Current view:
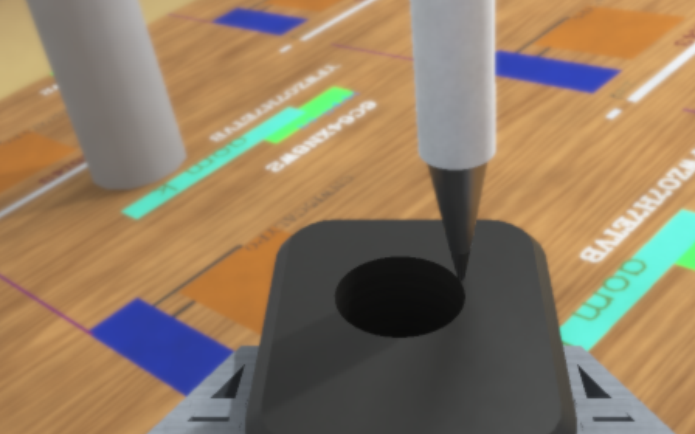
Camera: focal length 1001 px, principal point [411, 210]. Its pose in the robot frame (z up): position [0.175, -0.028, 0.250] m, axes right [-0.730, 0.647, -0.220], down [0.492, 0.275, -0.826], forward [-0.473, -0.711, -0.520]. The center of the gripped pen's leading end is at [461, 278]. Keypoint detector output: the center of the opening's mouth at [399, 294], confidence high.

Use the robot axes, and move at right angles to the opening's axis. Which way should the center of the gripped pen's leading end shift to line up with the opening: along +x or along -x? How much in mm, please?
7.3 mm +x
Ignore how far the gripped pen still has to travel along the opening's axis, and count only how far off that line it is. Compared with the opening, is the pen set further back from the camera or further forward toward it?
Further back
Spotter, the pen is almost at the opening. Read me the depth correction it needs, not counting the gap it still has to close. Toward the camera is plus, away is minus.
+3.2 mm
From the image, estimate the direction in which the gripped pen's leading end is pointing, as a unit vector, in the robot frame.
[0.12, -0.12, -0.99]
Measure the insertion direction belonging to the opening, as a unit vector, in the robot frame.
[0.15, -0.16, -0.98]
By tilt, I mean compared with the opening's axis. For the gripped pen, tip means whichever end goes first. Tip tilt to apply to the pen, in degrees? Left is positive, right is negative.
+3°
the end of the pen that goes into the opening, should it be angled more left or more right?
left
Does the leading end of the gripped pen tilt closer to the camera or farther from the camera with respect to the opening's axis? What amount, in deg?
0 deg
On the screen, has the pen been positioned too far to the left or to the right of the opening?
It has been positioned too far to the right.
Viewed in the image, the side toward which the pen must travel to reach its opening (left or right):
Left
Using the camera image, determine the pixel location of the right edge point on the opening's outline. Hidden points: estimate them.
[465, 295]
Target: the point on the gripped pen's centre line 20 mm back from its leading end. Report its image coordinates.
[456, 129]
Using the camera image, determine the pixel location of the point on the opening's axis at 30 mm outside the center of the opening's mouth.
[398, 58]
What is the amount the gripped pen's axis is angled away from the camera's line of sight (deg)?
53
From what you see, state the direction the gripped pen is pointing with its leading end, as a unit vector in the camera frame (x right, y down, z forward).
[0.05, 0.84, 0.54]
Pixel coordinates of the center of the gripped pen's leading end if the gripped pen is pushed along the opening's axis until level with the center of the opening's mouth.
[461, 279]
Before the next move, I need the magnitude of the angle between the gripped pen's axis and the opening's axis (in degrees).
3
